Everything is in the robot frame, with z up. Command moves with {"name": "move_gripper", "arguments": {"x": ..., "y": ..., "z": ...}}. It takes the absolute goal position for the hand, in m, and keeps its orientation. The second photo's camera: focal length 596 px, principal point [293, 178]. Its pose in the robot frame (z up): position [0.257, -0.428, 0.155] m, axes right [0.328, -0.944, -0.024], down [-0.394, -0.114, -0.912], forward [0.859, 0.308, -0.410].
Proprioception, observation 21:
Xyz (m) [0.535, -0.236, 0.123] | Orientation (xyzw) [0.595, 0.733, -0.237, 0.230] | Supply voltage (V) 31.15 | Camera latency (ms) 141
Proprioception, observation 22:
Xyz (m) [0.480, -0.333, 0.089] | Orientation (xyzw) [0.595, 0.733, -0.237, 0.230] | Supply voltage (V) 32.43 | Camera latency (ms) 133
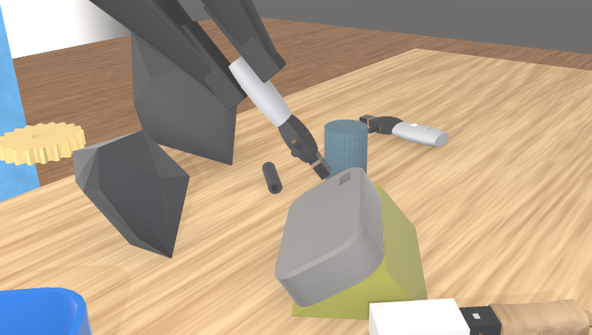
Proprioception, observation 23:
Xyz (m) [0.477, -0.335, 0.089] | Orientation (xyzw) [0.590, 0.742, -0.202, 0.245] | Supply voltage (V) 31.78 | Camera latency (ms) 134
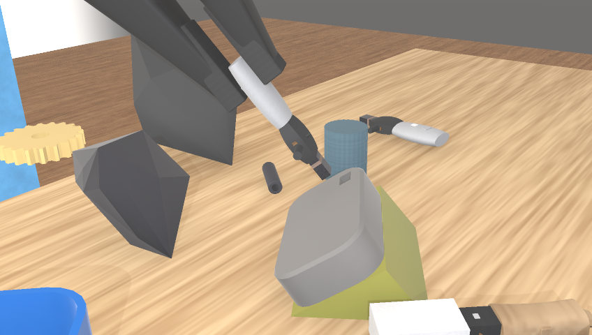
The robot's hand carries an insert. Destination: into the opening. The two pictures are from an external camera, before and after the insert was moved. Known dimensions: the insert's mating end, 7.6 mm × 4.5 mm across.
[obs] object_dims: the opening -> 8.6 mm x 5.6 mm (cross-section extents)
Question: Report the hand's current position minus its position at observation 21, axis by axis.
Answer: [-0.058, -0.099, -0.034]
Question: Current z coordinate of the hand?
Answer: 0.089
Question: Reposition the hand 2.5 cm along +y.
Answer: {"name": "move_gripper", "arguments": {"x": 0.477, "y": -0.310, "z": 0.089}}
